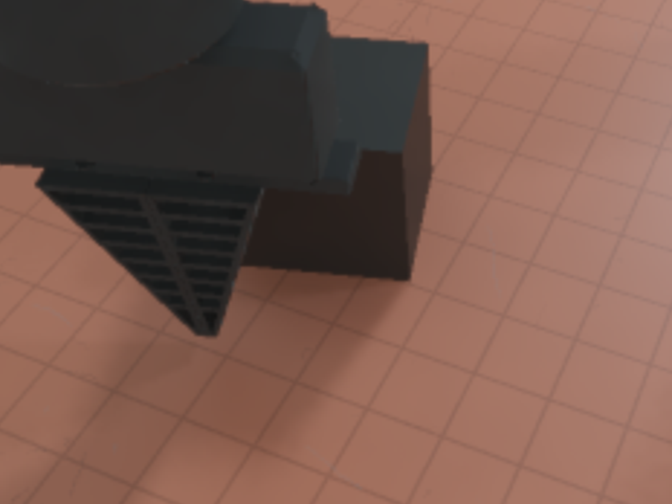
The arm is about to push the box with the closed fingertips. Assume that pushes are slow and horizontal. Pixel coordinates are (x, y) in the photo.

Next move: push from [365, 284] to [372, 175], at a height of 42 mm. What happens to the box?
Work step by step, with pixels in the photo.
In the photo, it goes mostly up.
The center of mass is at [333, 156]. Projected to the push's height, it's at [330, 135].
The push's line passes right of the center of mass.
Pushing up, right of the center of mass, turns it counterclockwise.
Answer: It slides, and turns counterclockwise by about 5° (seen from above).
